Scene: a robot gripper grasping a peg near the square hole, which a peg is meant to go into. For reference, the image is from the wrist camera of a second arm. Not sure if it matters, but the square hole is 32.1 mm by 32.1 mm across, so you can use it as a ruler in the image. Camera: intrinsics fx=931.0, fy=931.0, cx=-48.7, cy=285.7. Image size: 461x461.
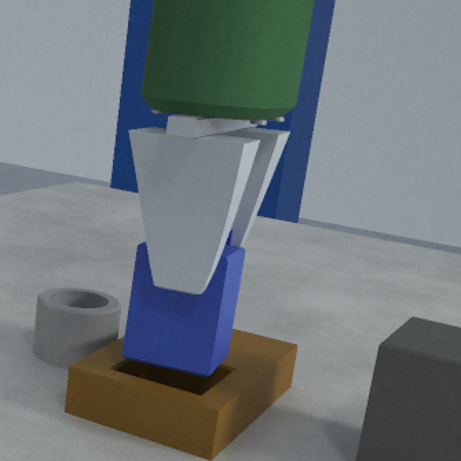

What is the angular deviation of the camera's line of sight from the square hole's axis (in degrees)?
69.8°
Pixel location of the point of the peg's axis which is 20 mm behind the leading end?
(184, 304)
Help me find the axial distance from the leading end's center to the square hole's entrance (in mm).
4 mm
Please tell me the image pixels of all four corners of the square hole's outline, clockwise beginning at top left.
(112, 368), (151, 346), (233, 368), (199, 394)
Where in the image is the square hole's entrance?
(173, 368)
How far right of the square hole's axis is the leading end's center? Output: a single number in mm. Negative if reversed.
0
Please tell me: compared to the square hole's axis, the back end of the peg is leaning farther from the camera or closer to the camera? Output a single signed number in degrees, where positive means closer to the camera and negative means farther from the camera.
-4.3
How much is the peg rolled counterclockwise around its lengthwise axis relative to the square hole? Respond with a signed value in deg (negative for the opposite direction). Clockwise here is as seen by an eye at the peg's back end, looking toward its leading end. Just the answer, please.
8.1
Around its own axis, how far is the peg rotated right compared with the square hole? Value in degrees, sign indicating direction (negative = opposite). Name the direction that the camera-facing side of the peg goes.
8.1
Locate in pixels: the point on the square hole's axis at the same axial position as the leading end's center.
(175, 358)
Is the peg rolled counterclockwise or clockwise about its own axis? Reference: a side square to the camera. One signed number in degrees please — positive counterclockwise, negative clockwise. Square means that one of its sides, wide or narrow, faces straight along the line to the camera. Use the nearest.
-12.2
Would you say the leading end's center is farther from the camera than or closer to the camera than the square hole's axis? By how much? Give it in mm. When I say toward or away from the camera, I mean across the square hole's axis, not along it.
0 mm
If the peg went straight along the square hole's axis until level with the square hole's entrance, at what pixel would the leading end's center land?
(174, 368)
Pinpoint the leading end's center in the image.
(175, 358)
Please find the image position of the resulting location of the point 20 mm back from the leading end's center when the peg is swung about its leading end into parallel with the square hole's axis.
(182, 305)
